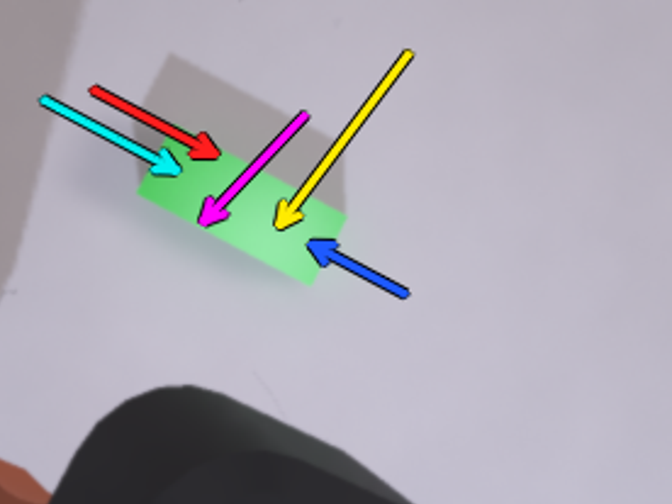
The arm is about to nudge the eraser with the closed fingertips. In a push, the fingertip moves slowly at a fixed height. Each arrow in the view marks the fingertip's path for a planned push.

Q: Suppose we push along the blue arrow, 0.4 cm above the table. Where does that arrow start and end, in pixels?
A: From [404, 293] to [312, 244]

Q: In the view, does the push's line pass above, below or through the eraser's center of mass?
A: Through it

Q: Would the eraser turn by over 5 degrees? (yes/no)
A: no
